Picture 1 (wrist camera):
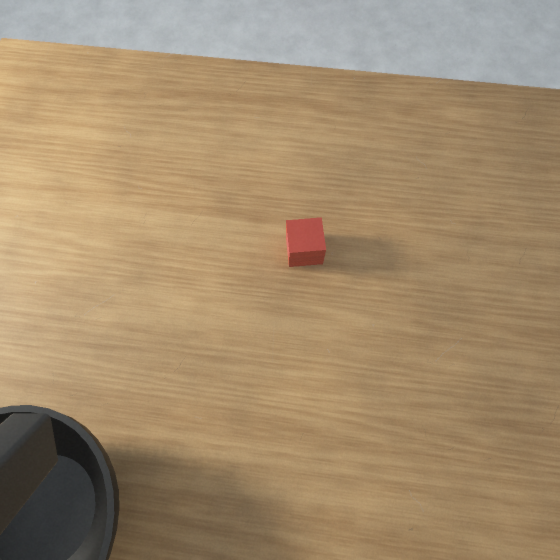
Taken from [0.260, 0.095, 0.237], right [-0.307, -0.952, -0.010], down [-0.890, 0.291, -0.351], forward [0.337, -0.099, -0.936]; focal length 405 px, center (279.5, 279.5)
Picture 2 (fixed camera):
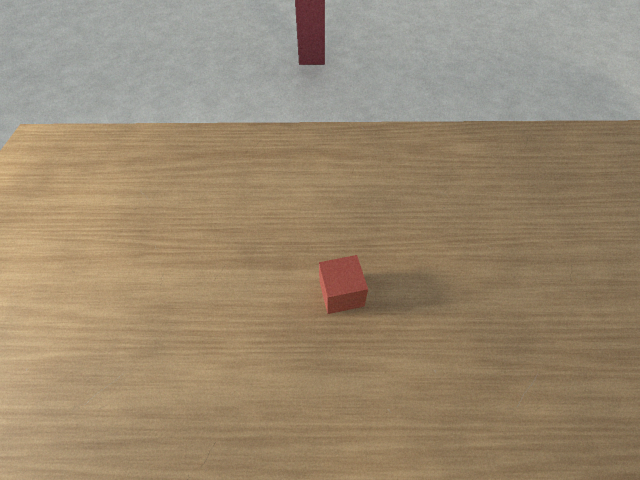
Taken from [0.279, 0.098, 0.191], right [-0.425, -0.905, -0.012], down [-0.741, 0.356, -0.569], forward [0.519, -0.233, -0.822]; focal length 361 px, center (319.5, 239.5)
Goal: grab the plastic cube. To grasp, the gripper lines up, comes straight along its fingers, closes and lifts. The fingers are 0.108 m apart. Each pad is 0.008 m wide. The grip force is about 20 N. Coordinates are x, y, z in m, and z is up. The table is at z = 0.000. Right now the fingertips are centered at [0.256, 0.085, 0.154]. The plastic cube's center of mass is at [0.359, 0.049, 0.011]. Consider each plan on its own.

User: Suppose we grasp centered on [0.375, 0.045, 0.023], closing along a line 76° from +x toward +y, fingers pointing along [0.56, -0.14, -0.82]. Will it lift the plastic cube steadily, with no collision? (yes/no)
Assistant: no

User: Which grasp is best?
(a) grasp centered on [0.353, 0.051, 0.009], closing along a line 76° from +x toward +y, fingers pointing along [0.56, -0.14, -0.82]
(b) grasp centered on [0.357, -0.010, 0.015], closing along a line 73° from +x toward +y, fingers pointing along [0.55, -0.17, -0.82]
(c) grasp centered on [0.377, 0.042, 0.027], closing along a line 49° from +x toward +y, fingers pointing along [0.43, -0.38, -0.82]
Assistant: (a)

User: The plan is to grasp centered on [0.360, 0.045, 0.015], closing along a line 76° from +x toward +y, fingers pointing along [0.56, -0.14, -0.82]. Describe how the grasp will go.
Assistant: It's held firmly, and lifts cleanly.

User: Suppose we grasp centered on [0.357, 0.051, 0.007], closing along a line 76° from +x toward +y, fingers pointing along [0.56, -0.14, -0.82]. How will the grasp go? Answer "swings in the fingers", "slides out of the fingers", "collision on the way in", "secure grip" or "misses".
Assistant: secure grip
